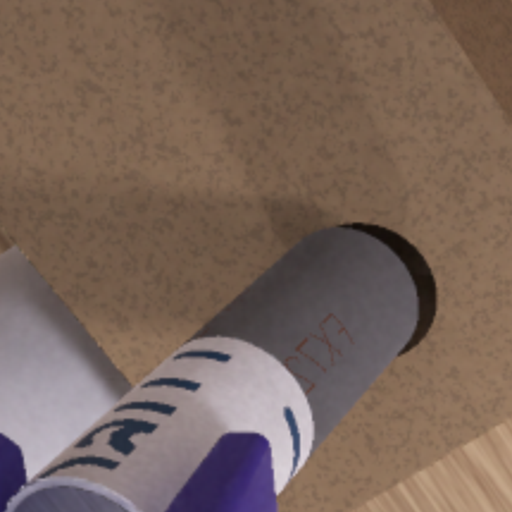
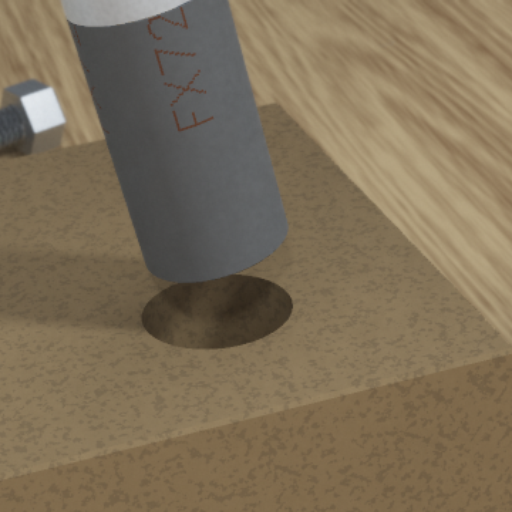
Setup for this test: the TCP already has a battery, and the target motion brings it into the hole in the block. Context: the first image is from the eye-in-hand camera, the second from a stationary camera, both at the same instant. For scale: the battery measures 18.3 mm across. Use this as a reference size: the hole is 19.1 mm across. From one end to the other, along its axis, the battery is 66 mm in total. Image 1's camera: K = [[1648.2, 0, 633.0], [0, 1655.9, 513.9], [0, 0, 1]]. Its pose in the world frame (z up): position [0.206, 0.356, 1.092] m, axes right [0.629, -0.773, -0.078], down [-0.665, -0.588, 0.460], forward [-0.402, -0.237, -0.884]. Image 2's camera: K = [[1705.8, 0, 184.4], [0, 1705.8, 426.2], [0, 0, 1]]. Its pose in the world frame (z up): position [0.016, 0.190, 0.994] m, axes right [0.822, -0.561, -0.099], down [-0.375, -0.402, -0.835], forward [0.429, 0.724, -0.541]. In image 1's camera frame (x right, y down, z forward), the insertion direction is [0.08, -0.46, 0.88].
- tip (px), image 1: (351, 295)
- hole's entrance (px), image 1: (365, 293)
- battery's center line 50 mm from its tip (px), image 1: (163, 486)
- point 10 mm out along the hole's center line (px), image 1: (348, 320)
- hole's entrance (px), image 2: (216, 310)
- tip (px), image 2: (217, 246)
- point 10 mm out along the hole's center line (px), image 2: (209, 239)
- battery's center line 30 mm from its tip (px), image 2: (150, 20)
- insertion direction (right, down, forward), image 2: [0.10, 0.84, 0.54]
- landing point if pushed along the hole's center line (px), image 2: (222, 300)
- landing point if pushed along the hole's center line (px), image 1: (364, 275)

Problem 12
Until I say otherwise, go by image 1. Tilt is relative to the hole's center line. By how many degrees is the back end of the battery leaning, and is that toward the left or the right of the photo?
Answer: 9°, toward the left.

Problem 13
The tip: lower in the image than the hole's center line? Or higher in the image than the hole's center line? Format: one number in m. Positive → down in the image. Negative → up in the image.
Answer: -0.0025

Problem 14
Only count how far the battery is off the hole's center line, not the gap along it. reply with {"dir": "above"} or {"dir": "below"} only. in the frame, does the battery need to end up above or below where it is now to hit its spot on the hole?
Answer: {"dir": "below"}

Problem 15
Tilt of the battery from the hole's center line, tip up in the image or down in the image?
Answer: up

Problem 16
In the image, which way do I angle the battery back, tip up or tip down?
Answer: Tip down
